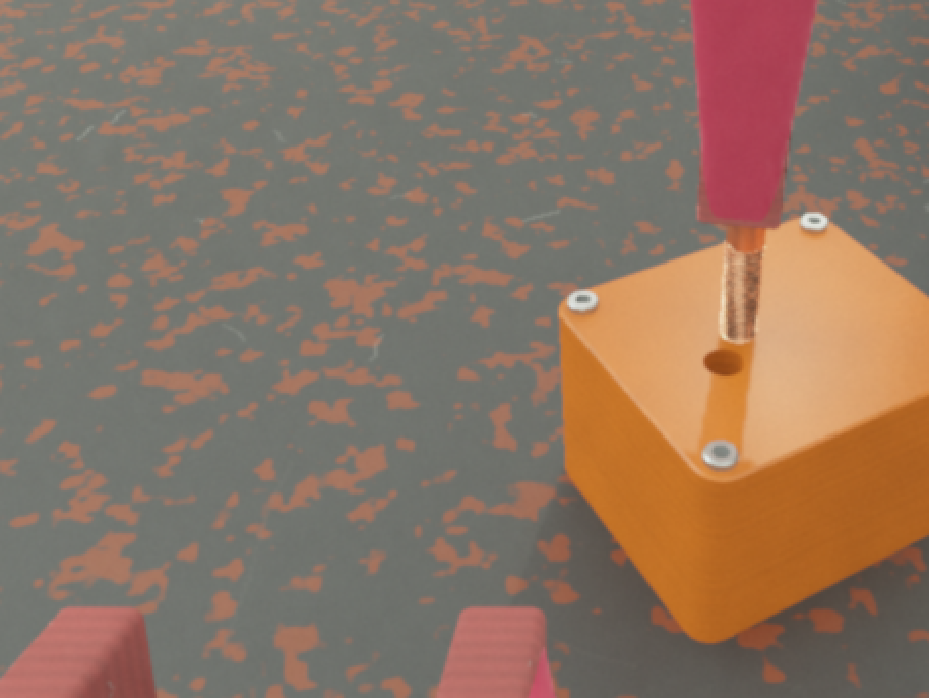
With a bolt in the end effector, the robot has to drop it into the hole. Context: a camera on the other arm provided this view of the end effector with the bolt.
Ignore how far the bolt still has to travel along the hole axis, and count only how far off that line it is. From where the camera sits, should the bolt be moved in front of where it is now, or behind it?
in front
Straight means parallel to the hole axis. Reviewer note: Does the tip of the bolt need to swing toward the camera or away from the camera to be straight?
The tip needs to swing 5° toward the camera.
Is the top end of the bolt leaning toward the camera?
Yes
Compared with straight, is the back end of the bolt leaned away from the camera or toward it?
Toward the camera
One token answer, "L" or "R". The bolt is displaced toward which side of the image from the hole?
R
